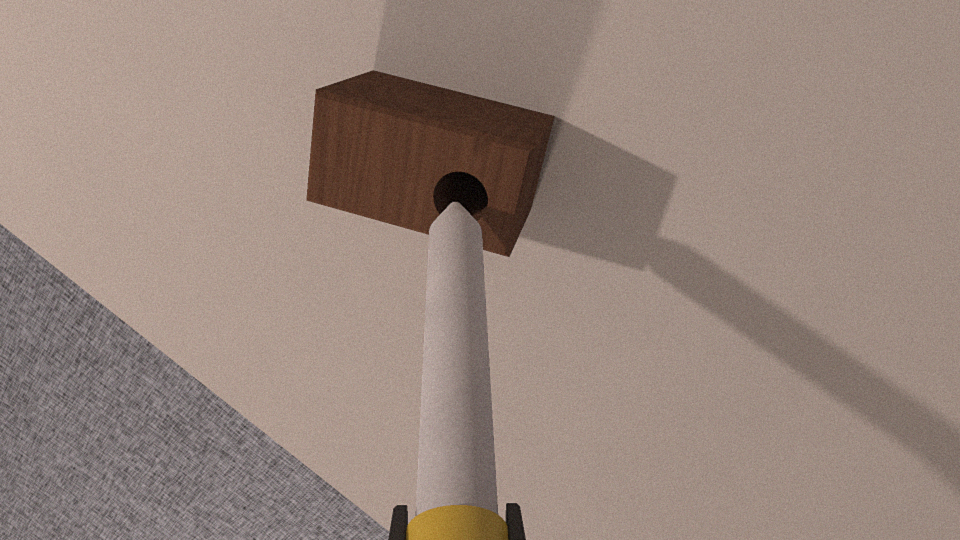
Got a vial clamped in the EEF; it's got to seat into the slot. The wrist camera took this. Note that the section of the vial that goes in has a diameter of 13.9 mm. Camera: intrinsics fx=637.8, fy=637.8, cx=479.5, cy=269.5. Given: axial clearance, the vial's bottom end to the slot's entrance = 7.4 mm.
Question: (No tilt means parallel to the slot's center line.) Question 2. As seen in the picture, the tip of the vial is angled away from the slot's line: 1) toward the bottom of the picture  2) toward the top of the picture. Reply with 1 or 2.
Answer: 2
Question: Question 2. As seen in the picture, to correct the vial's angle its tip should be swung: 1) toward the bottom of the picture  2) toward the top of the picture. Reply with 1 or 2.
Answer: 1
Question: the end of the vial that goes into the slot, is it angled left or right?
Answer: left
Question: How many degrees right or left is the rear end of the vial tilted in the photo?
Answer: 14° right.
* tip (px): [455, 207]
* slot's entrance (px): [460, 199]
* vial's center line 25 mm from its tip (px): [455, 264]
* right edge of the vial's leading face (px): [461, 206]
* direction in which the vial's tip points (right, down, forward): [-0.03, -0.64, 0.77]
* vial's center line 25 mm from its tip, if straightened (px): [429, 239]
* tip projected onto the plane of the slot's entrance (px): [461, 199]
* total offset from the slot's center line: 0.4 mm
